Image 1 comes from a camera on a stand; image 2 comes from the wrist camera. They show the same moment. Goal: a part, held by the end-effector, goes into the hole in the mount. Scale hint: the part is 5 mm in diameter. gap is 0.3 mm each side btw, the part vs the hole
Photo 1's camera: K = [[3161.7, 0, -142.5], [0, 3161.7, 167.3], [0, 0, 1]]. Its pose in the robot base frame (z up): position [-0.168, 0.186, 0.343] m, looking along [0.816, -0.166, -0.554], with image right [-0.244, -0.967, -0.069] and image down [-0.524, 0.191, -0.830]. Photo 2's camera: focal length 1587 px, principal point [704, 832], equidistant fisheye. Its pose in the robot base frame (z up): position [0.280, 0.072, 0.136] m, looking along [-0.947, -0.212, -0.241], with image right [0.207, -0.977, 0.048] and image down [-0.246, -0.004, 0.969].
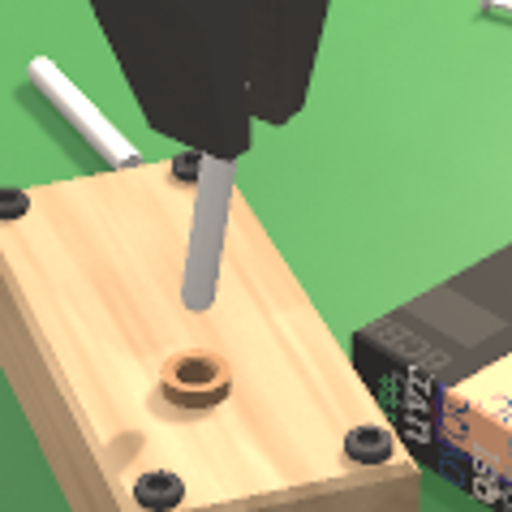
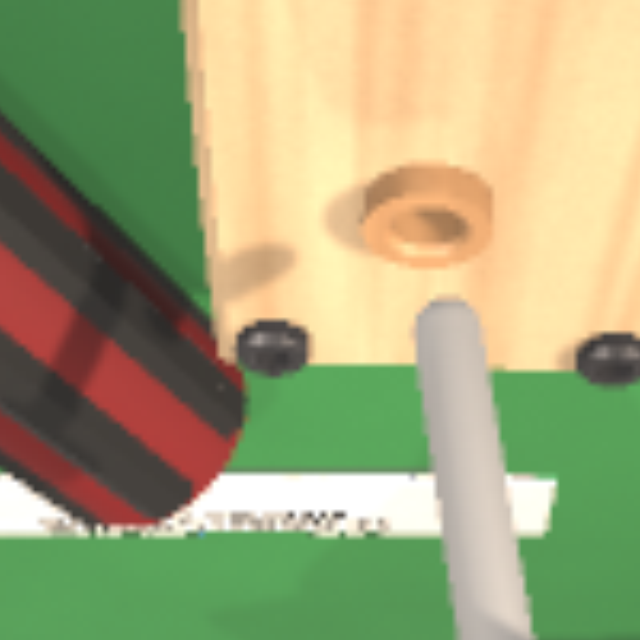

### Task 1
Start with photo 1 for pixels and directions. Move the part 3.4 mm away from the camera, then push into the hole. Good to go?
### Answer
No. That move goes the wrong way. Swing the part's rear end 8° left and 3° towards the camera, pivoting on its tip. Move the part 3.4 mm towards the camera. Then push it straight in.
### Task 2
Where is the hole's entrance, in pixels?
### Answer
[195, 370]
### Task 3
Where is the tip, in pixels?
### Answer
[195, 308]
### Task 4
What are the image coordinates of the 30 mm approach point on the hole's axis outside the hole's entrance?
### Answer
[193, 199]
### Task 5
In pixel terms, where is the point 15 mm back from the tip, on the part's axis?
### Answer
[209, 221]
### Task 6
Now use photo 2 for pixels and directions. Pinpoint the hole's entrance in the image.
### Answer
[427, 232]
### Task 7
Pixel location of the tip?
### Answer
[443, 302]
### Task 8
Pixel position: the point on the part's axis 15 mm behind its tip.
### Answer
[470, 481]
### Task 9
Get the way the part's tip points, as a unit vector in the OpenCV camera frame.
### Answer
[-0.19, -0.96, 0.21]
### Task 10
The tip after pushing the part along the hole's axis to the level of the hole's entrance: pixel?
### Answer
[446, 209]
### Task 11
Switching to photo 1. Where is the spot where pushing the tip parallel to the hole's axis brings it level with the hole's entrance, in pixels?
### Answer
[196, 356]
